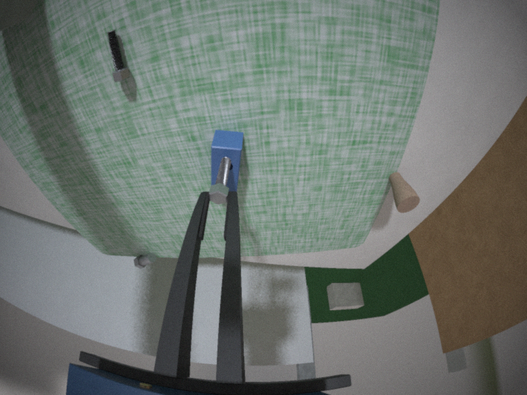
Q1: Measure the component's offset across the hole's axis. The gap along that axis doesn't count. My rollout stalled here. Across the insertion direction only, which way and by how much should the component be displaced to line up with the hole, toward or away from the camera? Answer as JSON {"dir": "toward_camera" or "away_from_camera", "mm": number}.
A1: {"dir": "away_from_camera", "mm": 6.3}

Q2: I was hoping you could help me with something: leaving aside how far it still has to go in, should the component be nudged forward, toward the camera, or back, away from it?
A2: back

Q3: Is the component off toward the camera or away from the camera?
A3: toward the camera

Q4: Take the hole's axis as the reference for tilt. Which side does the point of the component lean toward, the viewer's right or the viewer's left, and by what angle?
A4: The viewer's right, 3°

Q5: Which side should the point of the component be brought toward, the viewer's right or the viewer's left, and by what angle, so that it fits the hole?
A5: The viewer's left, 3°

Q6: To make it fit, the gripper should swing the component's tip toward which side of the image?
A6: Left

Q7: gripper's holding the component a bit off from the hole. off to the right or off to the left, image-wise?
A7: to the left
